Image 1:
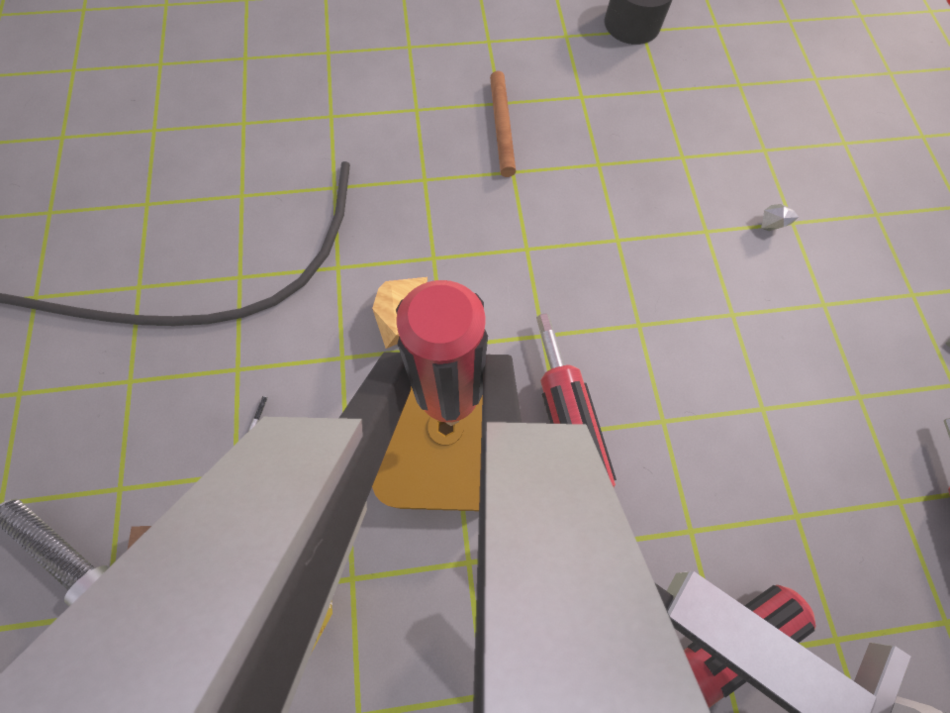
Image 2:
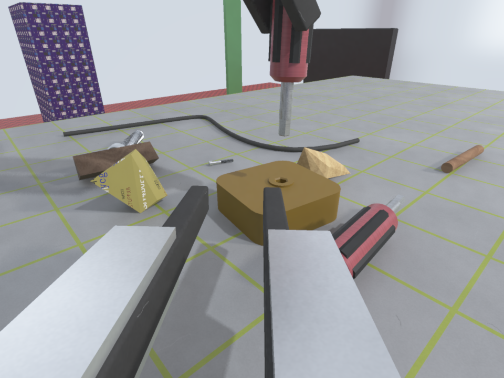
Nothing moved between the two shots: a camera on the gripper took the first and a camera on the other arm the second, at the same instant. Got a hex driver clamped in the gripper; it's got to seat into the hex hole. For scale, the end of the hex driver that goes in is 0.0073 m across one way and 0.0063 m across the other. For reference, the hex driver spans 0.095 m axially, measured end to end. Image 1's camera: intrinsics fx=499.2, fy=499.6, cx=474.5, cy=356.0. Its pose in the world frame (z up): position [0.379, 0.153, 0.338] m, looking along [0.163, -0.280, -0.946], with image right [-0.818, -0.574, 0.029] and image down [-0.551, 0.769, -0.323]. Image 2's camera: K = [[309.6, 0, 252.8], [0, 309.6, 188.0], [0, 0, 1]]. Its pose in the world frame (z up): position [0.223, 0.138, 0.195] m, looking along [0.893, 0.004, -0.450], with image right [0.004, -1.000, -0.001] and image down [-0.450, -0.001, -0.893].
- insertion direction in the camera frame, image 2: [0.00, 0.89, 0.45]
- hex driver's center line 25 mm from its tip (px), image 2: (286, 92)
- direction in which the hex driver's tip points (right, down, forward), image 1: [-0.02, 0.36, 0.93]
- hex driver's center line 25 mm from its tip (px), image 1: (449, 400)
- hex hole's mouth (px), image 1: (445, 426)
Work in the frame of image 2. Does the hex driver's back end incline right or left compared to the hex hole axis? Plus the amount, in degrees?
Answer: 1.4° right
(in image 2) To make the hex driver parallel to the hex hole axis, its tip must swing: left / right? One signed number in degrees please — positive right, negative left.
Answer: 1.4
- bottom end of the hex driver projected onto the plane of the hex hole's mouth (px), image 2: (281, 182)
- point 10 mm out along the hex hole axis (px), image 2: (281, 166)
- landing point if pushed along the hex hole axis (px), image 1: (452, 431)
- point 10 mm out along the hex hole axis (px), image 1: (445, 422)
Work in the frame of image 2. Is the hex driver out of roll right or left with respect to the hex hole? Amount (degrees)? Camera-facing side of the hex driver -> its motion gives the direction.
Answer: 0.0°
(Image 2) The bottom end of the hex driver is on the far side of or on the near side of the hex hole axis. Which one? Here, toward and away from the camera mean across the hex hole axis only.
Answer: near side
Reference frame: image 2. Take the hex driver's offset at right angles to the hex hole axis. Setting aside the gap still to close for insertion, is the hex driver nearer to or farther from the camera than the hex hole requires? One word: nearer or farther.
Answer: nearer
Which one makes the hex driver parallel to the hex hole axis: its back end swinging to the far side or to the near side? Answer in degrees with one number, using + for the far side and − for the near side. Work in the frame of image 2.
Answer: -2.1
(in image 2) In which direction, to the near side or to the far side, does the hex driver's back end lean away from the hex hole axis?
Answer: far side
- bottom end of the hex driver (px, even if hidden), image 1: (451, 417)
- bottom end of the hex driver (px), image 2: (283, 135)
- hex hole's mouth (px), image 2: (281, 180)
